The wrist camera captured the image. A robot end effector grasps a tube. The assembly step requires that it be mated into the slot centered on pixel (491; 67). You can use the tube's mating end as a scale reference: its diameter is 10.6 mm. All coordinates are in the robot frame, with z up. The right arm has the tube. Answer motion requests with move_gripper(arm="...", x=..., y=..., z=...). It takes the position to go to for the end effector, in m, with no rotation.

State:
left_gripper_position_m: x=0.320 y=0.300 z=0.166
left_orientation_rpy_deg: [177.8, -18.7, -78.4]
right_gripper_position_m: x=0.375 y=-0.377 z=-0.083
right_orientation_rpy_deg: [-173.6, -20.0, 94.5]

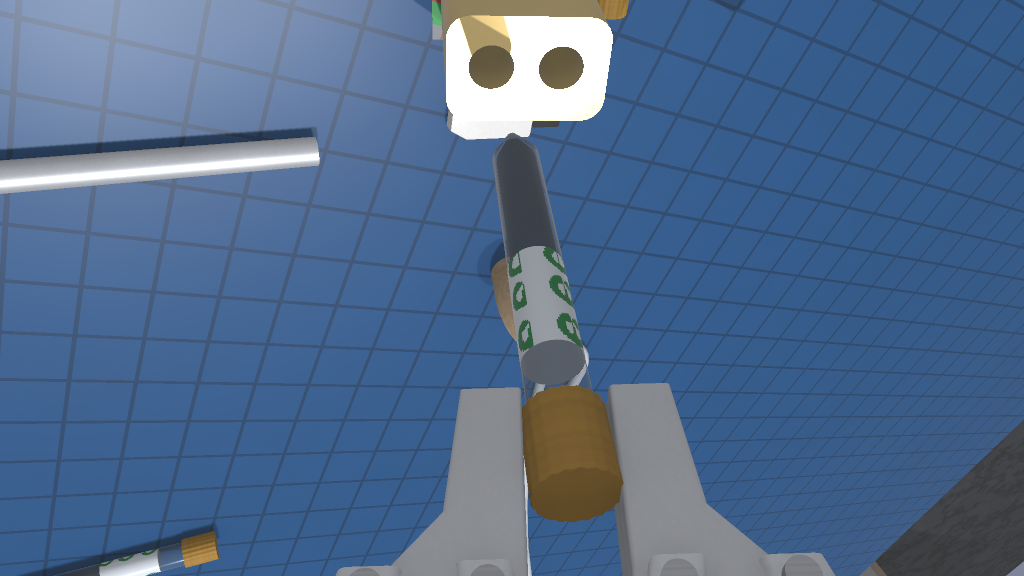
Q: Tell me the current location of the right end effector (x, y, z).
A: x=0.375 y=-0.377 z=-0.083
